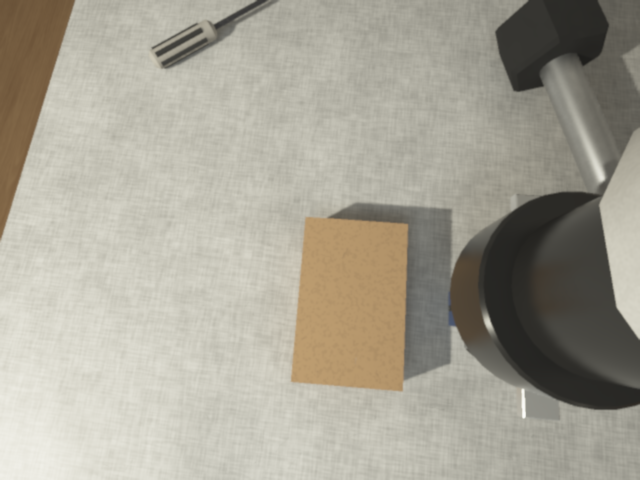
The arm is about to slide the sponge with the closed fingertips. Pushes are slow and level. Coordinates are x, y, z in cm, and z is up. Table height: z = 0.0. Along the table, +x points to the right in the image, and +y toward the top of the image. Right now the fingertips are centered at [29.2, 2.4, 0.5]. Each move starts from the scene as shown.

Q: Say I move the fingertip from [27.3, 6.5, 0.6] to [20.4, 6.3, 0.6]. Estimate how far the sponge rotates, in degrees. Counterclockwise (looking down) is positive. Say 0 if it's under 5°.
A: 40

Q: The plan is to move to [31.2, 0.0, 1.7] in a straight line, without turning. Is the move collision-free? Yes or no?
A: Yes

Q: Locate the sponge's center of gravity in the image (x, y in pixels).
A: [350, 301]

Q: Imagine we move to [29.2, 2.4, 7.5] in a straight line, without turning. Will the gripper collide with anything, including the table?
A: No.

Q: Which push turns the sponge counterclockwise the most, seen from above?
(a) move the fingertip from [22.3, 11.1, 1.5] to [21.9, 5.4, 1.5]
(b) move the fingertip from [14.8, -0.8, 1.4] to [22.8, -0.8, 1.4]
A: (b)

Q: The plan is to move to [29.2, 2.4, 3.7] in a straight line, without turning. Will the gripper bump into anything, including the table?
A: No
